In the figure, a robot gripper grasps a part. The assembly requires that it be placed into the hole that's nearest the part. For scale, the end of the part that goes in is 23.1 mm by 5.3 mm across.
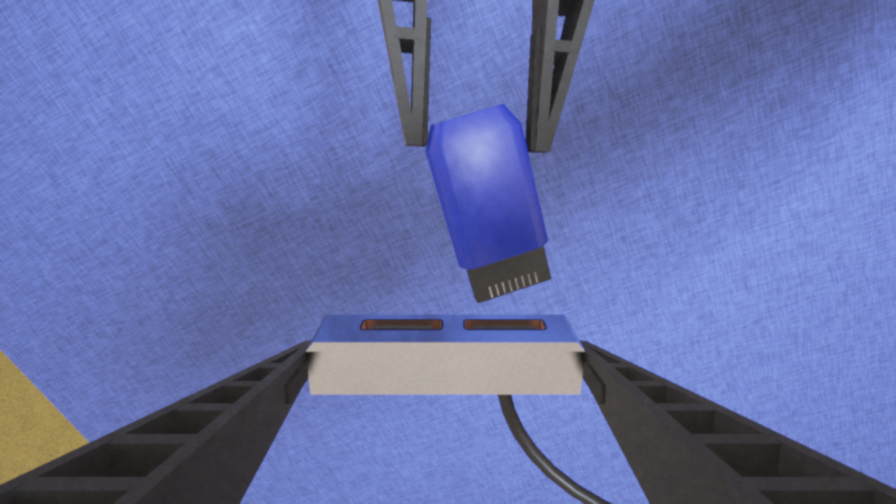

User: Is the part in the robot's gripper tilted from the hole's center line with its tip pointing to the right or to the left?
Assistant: right

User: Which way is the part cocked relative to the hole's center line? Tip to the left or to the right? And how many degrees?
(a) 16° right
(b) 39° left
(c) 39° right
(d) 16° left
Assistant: a

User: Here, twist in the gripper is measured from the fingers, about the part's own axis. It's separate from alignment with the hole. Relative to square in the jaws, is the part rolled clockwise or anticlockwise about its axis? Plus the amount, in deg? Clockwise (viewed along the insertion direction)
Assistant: 2° anticlockwise

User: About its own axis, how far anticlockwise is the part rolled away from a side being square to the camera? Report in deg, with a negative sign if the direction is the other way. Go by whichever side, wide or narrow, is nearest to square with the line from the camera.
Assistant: +11

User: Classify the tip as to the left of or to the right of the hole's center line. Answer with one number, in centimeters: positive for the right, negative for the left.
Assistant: +0.20

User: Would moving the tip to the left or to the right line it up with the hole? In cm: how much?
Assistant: 0.20 cm left

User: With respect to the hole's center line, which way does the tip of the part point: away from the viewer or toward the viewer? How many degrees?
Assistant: 0°

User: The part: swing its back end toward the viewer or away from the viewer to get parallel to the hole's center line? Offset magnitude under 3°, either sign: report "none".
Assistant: none

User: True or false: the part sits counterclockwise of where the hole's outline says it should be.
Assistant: True.

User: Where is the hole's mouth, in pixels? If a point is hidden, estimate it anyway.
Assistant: (504, 324)

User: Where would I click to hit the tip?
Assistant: (512, 288)

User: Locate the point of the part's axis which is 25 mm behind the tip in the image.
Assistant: (491, 208)

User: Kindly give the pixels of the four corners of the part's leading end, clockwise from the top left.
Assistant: (473, 297), (546, 274), (552, 279), (477, 304)

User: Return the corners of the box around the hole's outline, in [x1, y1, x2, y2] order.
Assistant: [465, 320, 545, 329]

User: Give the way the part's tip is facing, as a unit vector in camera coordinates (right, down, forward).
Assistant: [0.28, 0.92, 0.27]

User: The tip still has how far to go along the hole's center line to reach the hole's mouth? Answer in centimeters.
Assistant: 1.16 cm

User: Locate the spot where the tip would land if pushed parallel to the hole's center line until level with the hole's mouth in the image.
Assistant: (511, 323)

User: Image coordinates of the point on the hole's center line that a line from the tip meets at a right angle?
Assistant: (506, 289)

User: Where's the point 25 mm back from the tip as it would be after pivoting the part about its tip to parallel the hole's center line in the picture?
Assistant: (516, 206)
